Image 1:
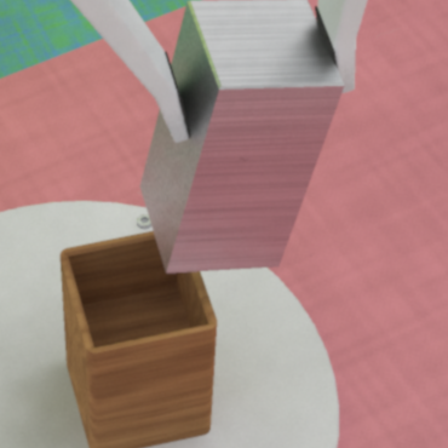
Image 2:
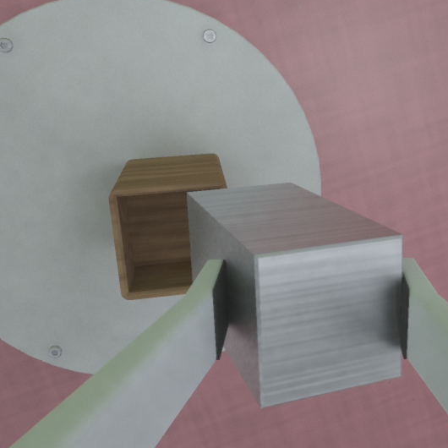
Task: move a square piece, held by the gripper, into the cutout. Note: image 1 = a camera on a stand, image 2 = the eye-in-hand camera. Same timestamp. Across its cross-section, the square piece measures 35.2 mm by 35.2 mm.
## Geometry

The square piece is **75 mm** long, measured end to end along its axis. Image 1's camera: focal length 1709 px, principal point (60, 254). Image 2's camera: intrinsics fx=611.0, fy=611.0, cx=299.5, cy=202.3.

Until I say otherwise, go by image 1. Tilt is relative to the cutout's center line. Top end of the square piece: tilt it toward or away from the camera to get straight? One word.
toward

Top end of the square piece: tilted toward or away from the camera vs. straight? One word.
away

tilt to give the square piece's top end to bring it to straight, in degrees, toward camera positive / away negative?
+5°

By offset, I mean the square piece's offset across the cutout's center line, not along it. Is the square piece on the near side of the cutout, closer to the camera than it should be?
No

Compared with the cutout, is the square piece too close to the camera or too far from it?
Too far

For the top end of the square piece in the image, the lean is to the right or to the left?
right

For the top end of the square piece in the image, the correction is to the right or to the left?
left

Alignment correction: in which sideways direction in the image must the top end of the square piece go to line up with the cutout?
Left

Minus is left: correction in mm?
-21.1 mm

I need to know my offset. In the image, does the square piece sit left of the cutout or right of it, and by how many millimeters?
Right of it, 21.1 mm

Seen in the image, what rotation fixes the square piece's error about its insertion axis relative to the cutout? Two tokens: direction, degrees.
anticlockwise 2
